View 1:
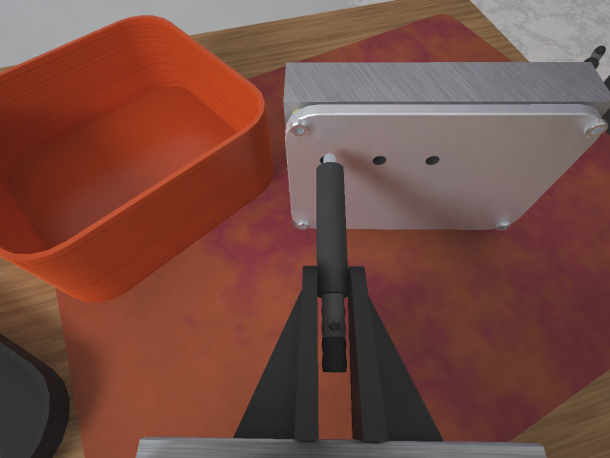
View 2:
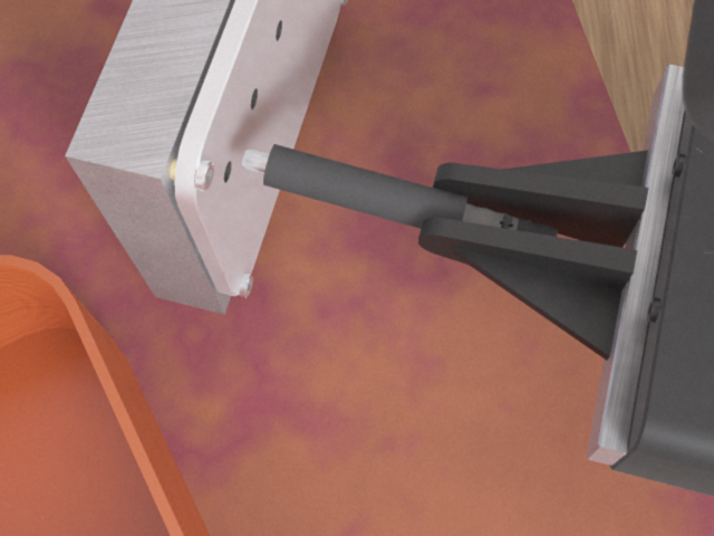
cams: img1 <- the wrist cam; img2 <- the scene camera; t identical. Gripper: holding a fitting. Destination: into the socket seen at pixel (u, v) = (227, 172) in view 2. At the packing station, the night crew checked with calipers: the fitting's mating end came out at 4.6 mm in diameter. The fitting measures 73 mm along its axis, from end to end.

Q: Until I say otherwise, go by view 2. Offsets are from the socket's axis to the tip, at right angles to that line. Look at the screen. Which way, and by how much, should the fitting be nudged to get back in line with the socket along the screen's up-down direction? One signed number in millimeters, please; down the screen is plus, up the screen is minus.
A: +4.1 mm
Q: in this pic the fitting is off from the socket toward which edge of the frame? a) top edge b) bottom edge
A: a
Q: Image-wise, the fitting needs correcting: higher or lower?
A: Lower
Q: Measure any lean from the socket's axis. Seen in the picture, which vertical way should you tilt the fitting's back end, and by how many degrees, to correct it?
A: Up, 2°
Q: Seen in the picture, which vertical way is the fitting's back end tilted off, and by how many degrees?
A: Down, 2°
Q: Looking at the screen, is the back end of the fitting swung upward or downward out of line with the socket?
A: downward
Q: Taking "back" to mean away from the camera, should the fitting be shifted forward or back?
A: back
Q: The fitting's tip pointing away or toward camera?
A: toward
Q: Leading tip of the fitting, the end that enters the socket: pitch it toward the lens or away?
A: Away
